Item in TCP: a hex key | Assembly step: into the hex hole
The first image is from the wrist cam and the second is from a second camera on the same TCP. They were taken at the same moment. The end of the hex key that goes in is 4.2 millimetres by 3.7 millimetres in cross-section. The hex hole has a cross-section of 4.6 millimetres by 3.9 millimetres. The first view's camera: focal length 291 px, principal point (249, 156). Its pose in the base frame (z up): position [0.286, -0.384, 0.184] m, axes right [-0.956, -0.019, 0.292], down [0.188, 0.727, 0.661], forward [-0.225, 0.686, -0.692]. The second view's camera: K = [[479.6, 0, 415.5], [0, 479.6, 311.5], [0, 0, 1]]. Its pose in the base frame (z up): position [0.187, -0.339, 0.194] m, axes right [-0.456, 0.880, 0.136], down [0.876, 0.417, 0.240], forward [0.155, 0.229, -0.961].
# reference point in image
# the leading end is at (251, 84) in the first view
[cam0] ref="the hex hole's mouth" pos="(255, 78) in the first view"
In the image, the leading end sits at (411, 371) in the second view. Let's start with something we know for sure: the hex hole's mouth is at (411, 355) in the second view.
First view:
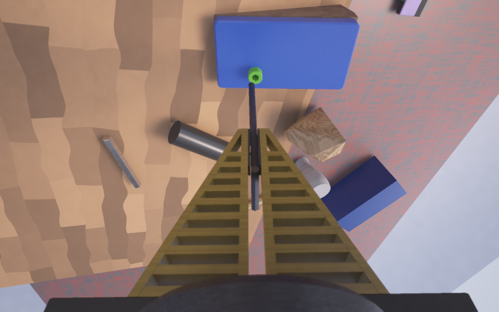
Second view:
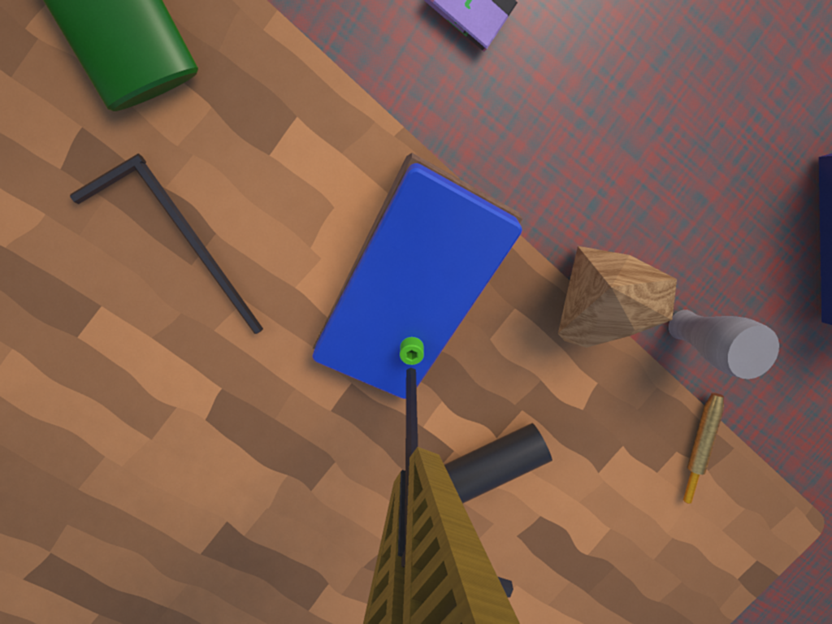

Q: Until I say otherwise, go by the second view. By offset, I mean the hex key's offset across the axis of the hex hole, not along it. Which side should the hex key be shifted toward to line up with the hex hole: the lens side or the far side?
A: the lens side
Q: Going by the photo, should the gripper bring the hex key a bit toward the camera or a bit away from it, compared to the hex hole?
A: A bit toward the camera, 3 mm.
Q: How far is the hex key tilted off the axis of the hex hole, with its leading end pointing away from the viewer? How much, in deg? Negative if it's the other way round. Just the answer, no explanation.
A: 0
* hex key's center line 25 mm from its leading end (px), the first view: (252, 107)
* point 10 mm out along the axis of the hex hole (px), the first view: (255, 85)
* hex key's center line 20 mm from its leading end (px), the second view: (411, 406)
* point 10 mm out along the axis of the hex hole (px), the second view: (411, 371)
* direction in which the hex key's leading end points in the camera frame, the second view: [-0.01, -0.48, 0.88]
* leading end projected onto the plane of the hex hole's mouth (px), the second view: (411, 361)
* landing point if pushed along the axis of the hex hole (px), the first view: (251, 79)
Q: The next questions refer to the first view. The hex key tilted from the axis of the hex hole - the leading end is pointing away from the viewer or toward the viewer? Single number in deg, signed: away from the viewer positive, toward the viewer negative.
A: -1
